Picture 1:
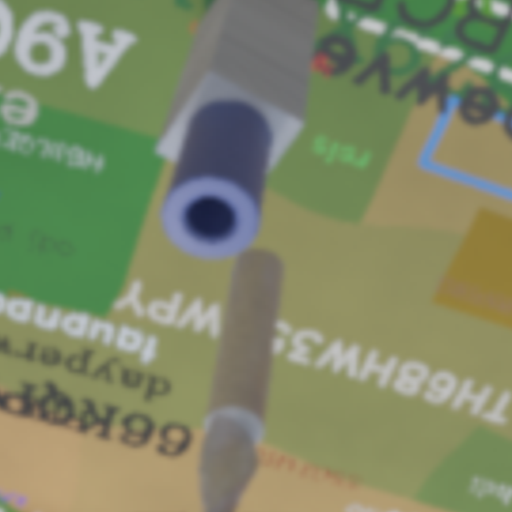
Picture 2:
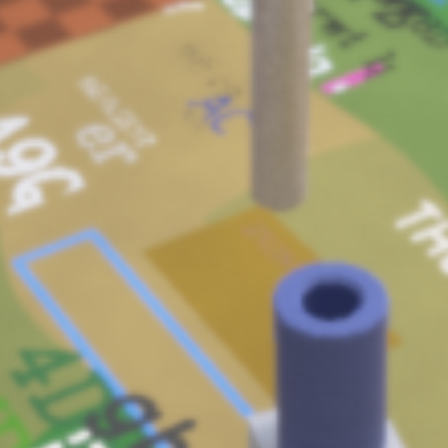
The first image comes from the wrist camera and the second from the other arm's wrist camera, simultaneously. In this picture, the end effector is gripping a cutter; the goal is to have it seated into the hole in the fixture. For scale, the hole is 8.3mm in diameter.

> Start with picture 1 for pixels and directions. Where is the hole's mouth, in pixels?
(210, 219)
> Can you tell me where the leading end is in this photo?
(259, 265)
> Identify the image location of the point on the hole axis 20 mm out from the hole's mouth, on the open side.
(195, 288)
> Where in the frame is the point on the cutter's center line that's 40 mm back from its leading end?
(231, 446)
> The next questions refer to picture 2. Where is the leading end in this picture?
(278, 197)
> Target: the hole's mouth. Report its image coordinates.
(330, 297)
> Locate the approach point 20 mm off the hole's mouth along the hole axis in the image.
(329, 184)
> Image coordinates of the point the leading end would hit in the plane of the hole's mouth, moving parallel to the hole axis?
(280, 270)
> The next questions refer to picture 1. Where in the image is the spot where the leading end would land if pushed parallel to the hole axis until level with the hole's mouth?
(266, 221)
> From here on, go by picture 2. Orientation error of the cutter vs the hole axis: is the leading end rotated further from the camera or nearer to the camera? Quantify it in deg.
nearer, 1°
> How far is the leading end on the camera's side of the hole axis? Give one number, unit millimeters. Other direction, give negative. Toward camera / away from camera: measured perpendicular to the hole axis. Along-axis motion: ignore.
-6.0
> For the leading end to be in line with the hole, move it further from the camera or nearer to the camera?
nearer
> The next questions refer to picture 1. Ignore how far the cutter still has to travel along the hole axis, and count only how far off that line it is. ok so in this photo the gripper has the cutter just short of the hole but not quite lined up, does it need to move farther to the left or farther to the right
farther to the left
